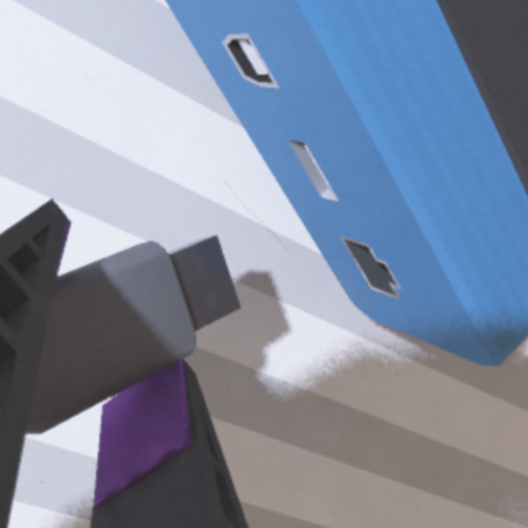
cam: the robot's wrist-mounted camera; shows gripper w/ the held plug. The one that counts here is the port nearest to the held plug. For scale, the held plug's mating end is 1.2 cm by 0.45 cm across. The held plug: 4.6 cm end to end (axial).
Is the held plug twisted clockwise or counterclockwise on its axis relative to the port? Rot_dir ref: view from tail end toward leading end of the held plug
Counterclockwise
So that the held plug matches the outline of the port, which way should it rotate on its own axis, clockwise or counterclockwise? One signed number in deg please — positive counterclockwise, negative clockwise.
-11
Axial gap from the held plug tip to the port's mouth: 24.7 mm
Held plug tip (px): (220, 273)
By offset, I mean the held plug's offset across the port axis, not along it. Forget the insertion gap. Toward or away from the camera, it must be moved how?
Away from the camera
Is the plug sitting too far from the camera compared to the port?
No
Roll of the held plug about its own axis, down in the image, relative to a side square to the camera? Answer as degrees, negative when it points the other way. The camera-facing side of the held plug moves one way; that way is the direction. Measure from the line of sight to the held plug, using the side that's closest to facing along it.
10
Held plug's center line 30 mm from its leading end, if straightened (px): (75, 405)
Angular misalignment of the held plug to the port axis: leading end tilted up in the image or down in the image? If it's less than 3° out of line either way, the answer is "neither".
Down
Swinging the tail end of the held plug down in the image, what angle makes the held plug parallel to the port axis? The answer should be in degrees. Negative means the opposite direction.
13
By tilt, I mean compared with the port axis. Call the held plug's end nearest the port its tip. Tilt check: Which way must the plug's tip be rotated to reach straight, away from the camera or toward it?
The tip must be rotated 30° toward the camera.
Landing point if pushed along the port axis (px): (331, 171)
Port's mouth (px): (313, 170)
